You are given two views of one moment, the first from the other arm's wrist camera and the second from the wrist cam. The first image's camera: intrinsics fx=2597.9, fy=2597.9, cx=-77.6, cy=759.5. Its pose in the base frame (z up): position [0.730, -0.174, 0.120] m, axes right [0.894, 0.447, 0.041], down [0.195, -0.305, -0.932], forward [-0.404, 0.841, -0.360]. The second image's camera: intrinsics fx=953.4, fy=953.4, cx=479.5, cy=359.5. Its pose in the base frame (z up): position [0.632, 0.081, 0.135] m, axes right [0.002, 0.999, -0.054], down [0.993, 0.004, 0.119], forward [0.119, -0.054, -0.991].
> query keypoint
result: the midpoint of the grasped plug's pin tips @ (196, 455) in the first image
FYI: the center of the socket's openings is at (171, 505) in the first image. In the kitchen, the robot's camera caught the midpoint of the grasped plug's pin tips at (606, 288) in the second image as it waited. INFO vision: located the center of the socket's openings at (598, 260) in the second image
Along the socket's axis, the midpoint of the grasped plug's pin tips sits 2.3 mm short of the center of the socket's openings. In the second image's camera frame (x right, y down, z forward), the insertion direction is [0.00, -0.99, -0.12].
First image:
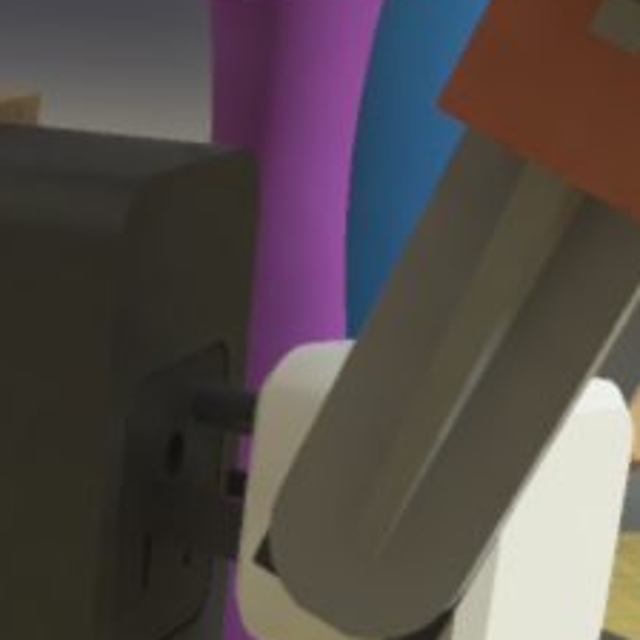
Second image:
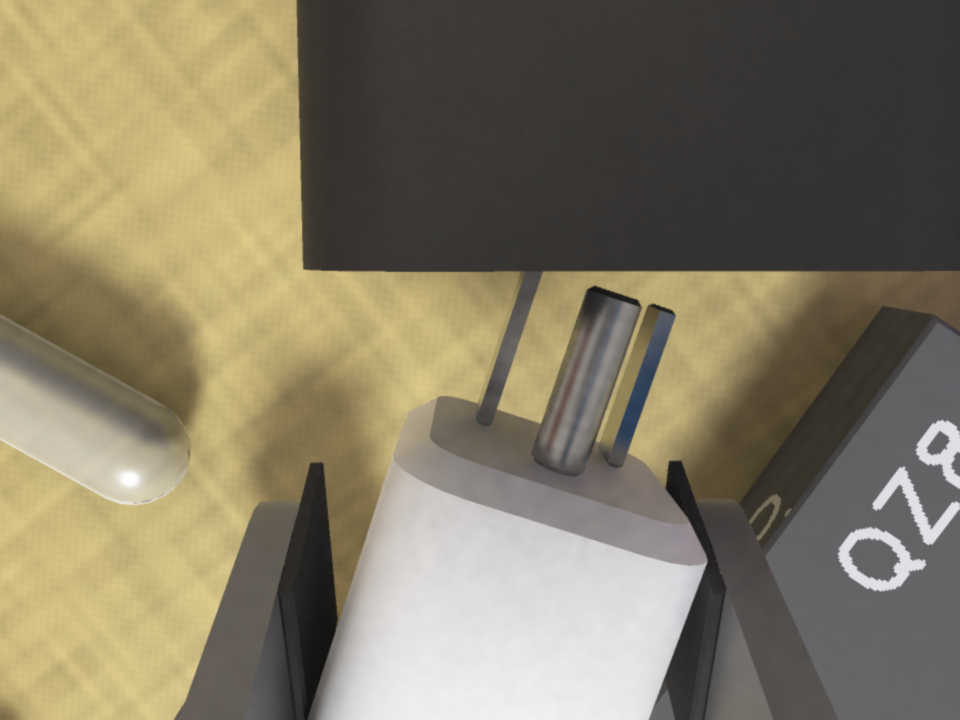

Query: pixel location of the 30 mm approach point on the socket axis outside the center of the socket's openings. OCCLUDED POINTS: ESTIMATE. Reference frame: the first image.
(436, 549)
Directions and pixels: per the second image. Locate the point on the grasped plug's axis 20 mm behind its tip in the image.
(533, 499)
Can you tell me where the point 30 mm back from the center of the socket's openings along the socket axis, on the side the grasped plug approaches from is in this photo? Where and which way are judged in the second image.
(594, 570)
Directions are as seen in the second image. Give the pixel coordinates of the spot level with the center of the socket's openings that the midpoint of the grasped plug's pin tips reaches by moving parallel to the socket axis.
(606, 261)
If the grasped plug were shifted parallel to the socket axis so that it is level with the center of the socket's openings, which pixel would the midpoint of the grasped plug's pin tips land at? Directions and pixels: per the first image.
(176, 452)
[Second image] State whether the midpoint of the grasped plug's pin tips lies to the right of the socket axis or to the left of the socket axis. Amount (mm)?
0.7 mm right
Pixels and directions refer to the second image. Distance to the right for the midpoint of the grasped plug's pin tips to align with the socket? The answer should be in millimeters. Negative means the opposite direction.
-0.7
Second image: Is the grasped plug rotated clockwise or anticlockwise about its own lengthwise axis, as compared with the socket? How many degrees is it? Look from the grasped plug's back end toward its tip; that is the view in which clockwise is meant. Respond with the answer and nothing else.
4 deg clockwise
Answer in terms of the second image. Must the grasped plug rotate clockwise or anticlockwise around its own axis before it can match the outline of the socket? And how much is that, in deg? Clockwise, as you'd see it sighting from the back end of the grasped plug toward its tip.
4 deg anticlockwise
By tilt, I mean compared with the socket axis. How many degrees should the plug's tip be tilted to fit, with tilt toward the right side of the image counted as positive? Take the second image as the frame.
-18°
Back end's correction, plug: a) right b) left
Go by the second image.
a
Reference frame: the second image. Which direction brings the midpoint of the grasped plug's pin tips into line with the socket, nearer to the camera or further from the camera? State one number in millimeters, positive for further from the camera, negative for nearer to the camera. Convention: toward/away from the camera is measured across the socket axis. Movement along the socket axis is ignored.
5.9
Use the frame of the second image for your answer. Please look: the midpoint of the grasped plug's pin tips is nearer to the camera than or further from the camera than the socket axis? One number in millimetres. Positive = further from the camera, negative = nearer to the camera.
-5.9
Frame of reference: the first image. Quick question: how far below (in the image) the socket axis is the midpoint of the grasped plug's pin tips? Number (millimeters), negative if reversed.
-5.8
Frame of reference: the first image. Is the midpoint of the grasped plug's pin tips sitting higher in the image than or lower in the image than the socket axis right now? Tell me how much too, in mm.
5.8 mm higher
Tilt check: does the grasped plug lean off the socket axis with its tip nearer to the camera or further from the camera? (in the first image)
further
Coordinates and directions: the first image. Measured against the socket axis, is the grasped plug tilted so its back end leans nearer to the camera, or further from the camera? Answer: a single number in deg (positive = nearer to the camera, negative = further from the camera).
18
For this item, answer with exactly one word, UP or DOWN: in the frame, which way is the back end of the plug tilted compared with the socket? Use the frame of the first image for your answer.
DOWN
